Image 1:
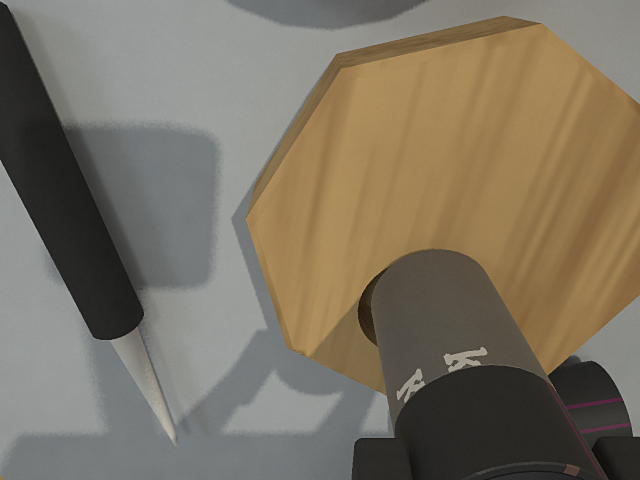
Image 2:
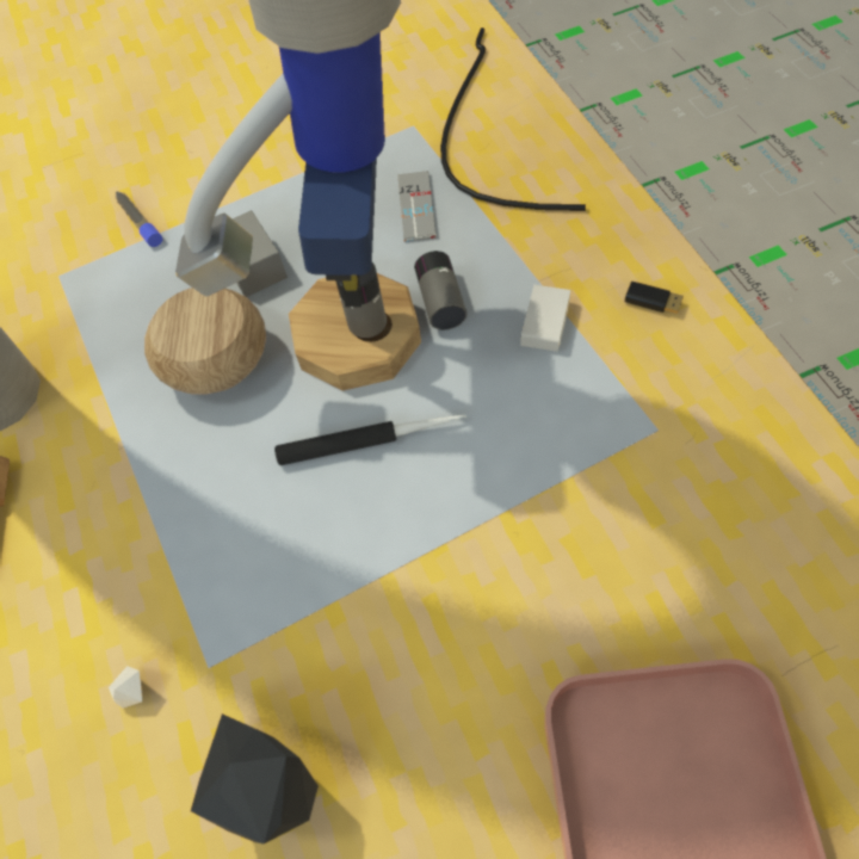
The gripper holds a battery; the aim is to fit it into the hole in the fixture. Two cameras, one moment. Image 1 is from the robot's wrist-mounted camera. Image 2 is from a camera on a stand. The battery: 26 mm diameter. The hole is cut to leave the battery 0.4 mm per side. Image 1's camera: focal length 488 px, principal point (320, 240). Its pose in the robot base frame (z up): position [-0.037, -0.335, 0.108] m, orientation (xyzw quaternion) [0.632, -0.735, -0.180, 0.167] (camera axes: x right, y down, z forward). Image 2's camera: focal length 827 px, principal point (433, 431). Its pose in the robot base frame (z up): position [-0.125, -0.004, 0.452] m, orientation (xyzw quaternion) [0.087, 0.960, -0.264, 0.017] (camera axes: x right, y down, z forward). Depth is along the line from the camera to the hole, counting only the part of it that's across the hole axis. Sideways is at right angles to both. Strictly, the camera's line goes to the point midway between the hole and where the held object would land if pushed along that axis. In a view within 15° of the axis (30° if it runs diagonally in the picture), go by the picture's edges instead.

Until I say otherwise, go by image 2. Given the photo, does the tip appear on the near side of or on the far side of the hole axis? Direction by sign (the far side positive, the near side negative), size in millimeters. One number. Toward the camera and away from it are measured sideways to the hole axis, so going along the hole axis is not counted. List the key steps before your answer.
Image 2: tip at (367, 322), hole at (372, 325)
Image 1: tip at (430, 300), hole at (418, 309)
Let g be the gap along the axis, d the offset away from image 2's camera, and s the offset to the right in image 2
s ≈ -2.7 mm
In image 2 it looks 2.9 mm out along the axis: 0.62 g + 0.78 d = 2.9
In image 1 it looks 3.2 mm across the axis (right is positive): 0.99 d - 0.13 s = 3.2
Solving: g = 1.1 mm, d = 2.9 mm
Answer: 2.9
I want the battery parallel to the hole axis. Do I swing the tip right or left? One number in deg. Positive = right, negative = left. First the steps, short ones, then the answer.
Tip at (367, 322)
20 mm back along its center line: (362, 303)
If it were straight, that would be at (362, 303)
The difference has a component of 0.0 px left
At about 1.56 px/mm, that's 0.0 / 1.56 = 0.0 mm
Its rear end leans asin(0.0 / 20) = 0° that way
Answer: 0
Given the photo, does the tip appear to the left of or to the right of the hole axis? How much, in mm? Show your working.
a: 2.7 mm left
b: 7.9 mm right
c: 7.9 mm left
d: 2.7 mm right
Tip at (367, 322), hole at (372, 325)
Gap along the axis ≈ 1.1 mm
Pushed straight in, it lands at (367, 323)
Its miss has a component of 4.1 px left
Scale that way ≈ 1.51 px/mm
Offset = 4.1 / 1.51 = 2.7 mm
Answer: a
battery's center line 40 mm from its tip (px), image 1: (490, 463)
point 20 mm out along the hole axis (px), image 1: (439, 374)
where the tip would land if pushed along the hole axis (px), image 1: (429, 297)
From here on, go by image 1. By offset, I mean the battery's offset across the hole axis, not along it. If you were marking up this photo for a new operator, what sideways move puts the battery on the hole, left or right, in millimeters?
Left, 3.3 mm
